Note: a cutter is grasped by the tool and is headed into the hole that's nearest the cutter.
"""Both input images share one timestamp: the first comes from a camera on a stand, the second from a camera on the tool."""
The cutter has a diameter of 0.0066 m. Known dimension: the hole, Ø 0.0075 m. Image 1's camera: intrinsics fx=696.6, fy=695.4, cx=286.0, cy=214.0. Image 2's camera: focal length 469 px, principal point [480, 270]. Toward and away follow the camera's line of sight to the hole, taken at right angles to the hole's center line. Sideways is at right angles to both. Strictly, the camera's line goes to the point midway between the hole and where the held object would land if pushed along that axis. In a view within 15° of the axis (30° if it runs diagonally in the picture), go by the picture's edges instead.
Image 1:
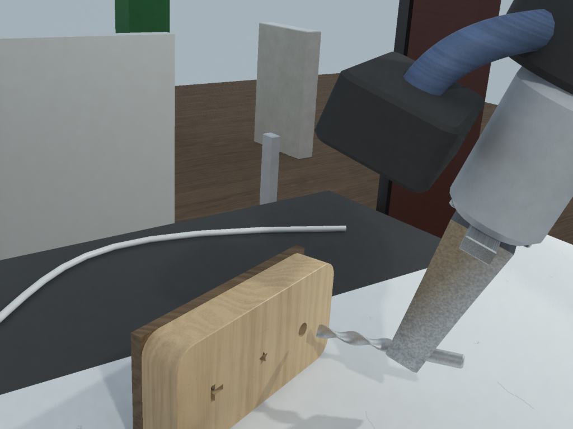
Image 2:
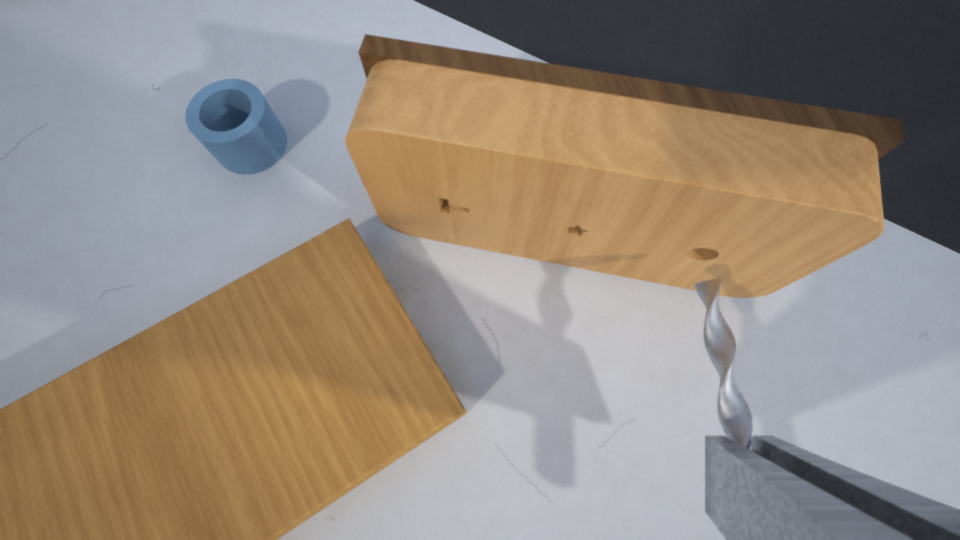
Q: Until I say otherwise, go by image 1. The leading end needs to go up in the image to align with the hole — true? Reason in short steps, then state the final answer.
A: Leading end at [318, 330], hole at [302, 329]
Gap along the axis ≈ 8.6 mm
Pushed straight in, it lands at [303, 324]
Its miss has a component of 4.8 px up in the image
Scale that way ≈ 2.03 px/mm
Offset = 4.8 / 2.03 = 2.4 mm
=> no
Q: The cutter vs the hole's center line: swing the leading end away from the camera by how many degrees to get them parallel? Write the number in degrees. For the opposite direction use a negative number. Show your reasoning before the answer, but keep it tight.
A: If it were straight, the cutter would be seen about 65° from end-on
It's seen about 73° from end-on
Its tail end leans 73 - 65 = 8° farther from the camera, so its leading end points closer to the camera
=> 8
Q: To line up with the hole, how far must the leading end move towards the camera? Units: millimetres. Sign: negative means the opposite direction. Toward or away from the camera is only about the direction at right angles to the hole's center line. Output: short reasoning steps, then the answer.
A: Image 1: leading end at [318, 330], hole at [302, 329]
Image 2: leading end at [707, 282], hole at [702, 254]
Let g be the gap along the axis, d the offset away from image 1's camera, and s the offset downward in image 1
s ≈ -2.4 mm
In image 1 it looks 7.2 mm out along the axis: 0.89 g + 0.45 d = 7.2
In image 2 it looks 1.4 mm across the axis (right is positive): 0.56 d - 0.83 s = 1.4
Solving: g = 8.6 mm, d = -1.1 mm
=> -1.1
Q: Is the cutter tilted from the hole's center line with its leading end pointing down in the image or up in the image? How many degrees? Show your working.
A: Leading end at [318, 330]
50 mm back along its center line: [419, 352]
If it were straight, that would be at [411, 367]
The difference has a component of 17.1 px up in the image
At about 2.19 px/mm, that's 17.1 / 2.19 = 7.8 mm
Its tail end leans asin(7.8 / 50) = 9° that way, so its leading end points down in the image
=> 9 degrees down
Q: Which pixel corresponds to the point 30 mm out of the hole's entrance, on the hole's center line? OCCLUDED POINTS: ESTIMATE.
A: [355, 350]
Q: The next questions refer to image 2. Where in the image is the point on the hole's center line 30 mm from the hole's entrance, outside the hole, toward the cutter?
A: [697, 369]
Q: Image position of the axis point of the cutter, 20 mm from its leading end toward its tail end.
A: [723, 362]
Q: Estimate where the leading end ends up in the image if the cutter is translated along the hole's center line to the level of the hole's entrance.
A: [708, 250]
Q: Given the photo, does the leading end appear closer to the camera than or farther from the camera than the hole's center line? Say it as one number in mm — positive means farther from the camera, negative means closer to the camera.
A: -2.2
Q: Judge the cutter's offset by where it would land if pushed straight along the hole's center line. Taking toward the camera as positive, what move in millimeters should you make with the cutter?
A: -2.2 mm
